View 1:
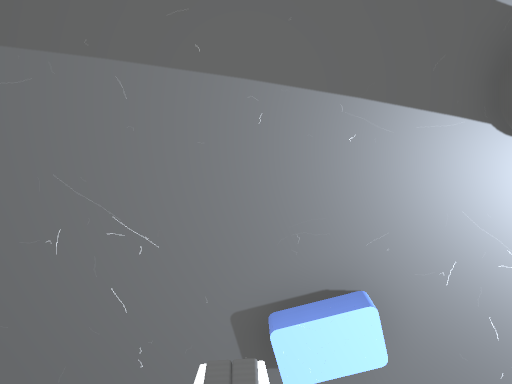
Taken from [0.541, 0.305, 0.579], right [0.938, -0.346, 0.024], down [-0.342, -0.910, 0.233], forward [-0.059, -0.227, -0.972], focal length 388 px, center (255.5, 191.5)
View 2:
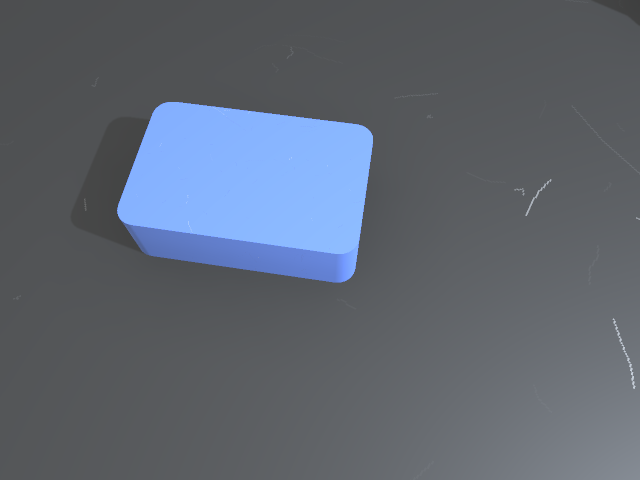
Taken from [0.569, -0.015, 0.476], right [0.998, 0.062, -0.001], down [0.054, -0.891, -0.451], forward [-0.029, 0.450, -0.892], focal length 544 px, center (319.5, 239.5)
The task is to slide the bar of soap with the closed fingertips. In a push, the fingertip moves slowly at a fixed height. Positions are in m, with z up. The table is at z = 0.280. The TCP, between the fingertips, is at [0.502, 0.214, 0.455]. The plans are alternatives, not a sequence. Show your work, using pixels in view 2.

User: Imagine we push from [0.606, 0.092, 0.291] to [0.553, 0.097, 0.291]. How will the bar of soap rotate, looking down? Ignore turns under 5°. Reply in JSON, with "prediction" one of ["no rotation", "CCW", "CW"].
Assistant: Center of mass: [253, 190]
Path: [431, 216] to [298, 198]
The line of the push goes through the center of mass.
That leaves almost no lever to turn it.
Answer: {"prediction": "no rotation"}

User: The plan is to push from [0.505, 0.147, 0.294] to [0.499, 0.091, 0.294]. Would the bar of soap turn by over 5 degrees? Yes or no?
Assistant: Center of mass: [253, 190]
Path: [196, 90] to [158, 201]
Looking along the push, its line passes 0.035 m right of the center of mass.
Pushing on the right turns it counterclockwise.
Answer: Yes
